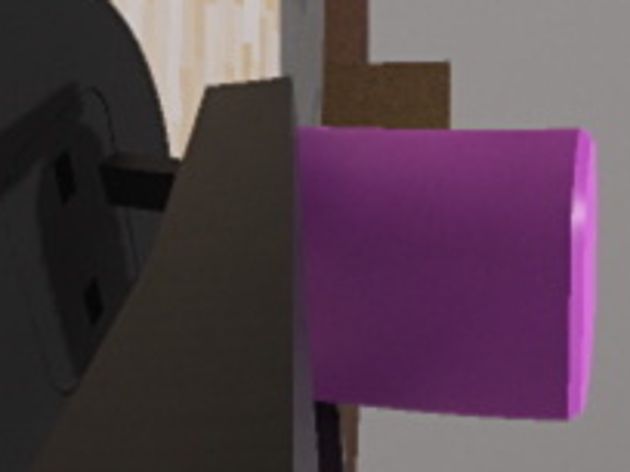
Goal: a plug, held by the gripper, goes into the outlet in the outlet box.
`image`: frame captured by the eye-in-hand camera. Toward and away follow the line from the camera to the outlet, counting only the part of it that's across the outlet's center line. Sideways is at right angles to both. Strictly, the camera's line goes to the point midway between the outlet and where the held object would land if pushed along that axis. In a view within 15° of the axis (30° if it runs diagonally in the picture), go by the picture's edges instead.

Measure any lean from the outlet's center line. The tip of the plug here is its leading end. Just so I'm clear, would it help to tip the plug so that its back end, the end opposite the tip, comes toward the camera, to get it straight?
No
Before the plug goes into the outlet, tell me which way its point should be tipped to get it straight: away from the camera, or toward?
Toward
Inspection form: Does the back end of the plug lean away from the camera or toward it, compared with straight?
The back end leans 8° toward the camera.
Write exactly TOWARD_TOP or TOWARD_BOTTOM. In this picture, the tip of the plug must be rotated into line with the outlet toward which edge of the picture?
TOWARD_BOTTOM
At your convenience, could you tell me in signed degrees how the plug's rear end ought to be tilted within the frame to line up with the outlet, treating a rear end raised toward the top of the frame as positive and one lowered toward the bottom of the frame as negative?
+3°
